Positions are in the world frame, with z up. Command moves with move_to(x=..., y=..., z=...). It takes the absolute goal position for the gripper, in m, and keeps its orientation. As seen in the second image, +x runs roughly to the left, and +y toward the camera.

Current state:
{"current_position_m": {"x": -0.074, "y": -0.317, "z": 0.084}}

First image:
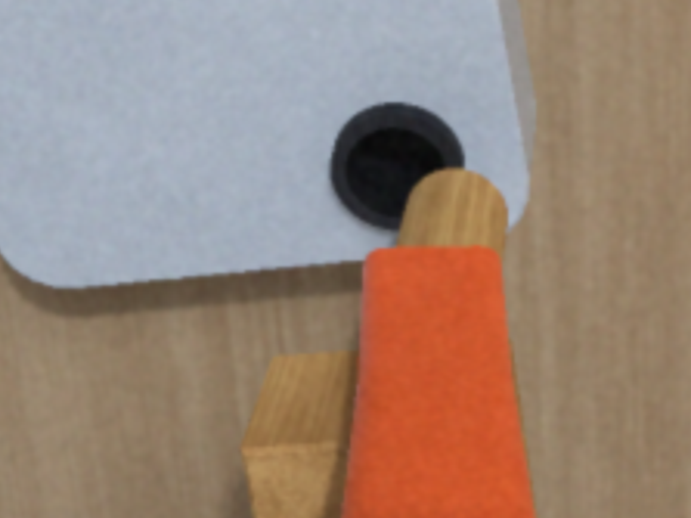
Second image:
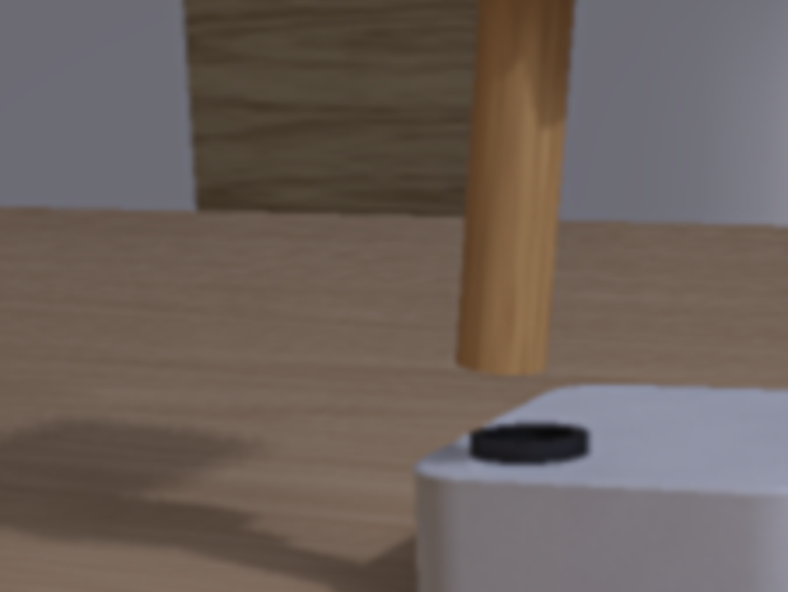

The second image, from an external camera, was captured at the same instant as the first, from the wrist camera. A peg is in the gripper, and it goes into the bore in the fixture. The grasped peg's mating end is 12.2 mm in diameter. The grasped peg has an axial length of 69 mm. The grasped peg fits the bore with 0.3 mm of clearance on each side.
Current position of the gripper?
{"x": -0.074, "y": -0.317, "z": 0.084}
